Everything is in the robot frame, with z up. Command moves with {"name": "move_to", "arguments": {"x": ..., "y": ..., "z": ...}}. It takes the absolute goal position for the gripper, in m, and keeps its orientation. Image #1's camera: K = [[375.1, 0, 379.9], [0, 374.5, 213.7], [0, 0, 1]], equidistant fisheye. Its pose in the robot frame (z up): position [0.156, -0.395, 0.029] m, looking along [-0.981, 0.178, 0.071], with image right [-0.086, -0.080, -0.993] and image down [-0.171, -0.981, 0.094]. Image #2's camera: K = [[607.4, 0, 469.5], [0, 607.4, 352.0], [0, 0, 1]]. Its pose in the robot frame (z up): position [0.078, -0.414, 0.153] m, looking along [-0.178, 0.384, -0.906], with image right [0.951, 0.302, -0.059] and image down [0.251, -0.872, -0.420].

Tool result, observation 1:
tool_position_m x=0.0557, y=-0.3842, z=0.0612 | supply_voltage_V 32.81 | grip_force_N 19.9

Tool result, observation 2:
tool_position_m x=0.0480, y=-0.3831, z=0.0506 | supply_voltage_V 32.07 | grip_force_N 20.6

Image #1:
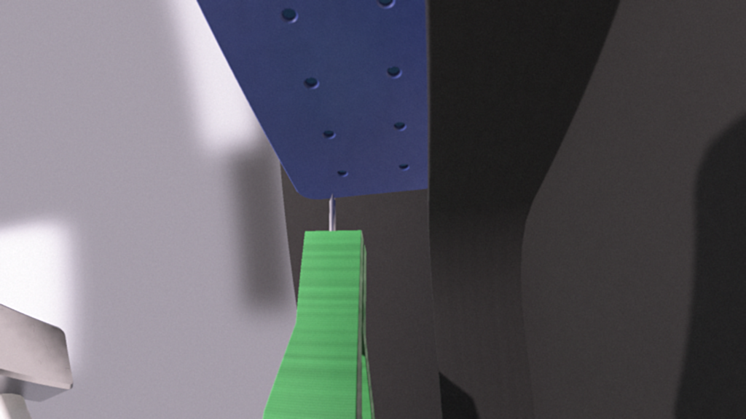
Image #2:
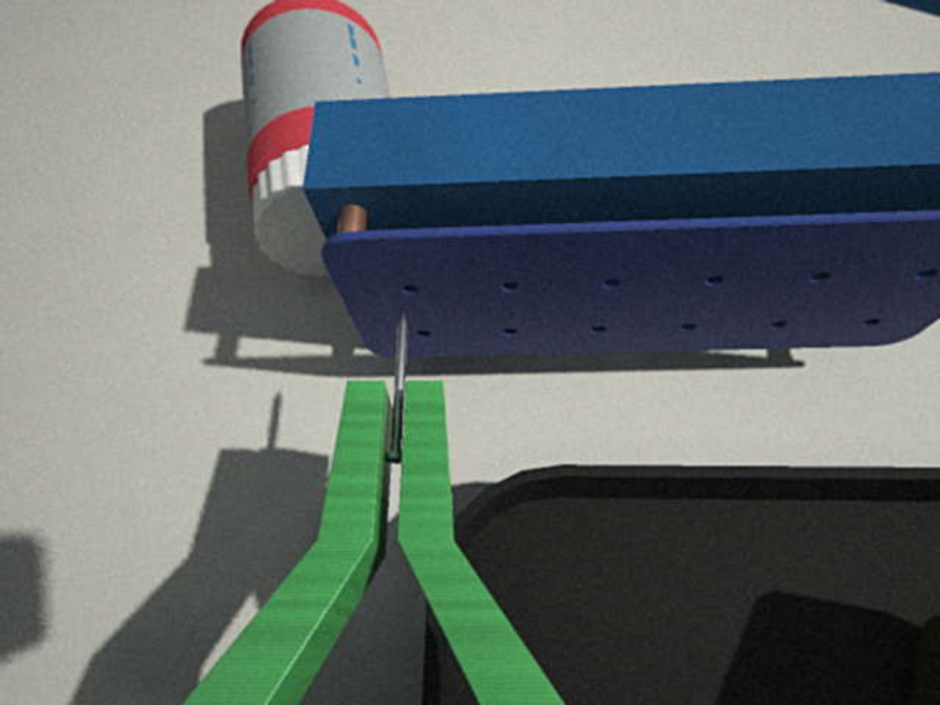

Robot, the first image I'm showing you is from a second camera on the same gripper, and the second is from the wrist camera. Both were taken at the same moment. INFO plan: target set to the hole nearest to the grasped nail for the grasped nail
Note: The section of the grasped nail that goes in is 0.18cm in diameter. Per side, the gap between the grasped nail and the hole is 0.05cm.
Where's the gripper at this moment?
x=0.0480, y=-0.3831, z=0.0506
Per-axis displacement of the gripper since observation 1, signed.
x=-0.0077, y=0.0011, z=-0.0106
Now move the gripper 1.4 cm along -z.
{"name": "move_to", "arguments": {"x": 0.0480, "y": -0.3831, "z": 0.0366}}
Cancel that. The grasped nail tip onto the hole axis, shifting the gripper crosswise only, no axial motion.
{"name": "move_to", "arguments": {"x": 0.0487, "y": -0.3829, "z": 0.0474}}
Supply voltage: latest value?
32.07 V
